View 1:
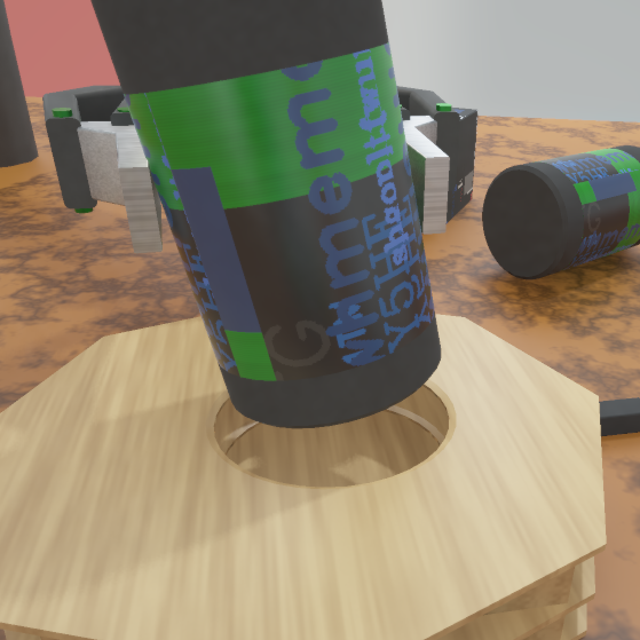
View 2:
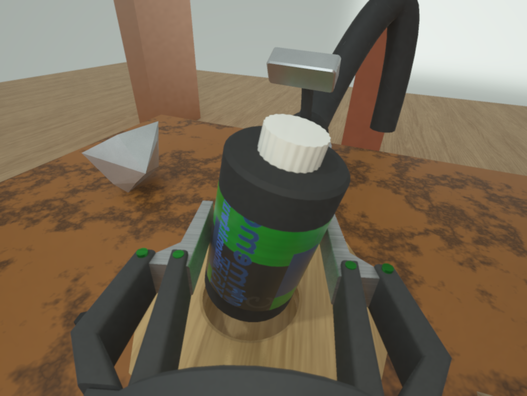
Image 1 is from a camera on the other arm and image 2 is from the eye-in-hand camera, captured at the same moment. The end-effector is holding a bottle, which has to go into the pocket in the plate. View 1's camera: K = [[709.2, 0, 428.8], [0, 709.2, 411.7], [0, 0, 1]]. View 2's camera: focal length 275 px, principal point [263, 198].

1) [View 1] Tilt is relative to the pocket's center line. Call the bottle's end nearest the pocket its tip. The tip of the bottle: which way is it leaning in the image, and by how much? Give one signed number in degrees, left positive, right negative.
-11°

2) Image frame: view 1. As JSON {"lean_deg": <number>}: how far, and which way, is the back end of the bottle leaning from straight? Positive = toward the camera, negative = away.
{"lean_deg": -2}

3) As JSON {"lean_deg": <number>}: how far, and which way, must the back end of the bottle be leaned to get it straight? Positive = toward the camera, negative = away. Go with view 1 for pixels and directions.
{"lean_deg": 2}

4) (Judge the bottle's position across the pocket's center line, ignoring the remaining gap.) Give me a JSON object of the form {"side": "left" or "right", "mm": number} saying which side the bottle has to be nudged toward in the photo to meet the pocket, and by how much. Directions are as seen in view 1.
{"side": "left", "mm": 1.5}
